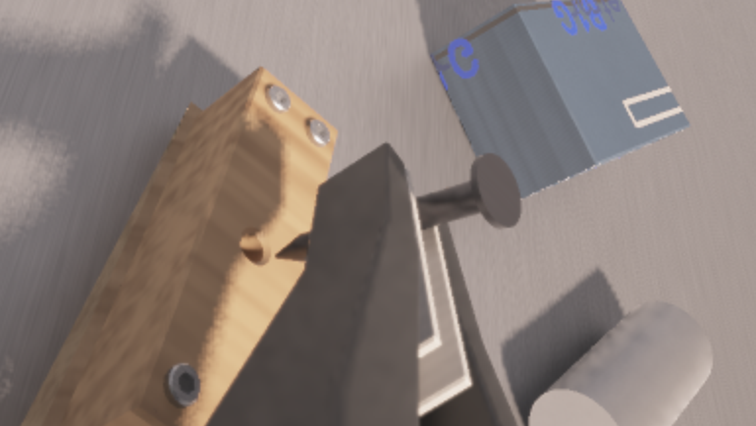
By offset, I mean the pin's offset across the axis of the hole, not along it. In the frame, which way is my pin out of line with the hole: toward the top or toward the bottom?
bottom
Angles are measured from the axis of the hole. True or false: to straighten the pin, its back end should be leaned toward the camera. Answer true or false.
false
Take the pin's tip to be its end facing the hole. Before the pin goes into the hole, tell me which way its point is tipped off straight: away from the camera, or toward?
Away
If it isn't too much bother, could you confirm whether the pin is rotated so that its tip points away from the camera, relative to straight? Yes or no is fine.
Yes
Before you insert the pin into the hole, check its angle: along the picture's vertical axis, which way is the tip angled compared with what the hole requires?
Up
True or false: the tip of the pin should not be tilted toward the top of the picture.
True
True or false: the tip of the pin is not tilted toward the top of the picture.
False
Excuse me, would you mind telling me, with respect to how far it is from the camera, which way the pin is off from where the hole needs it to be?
Too near the camera
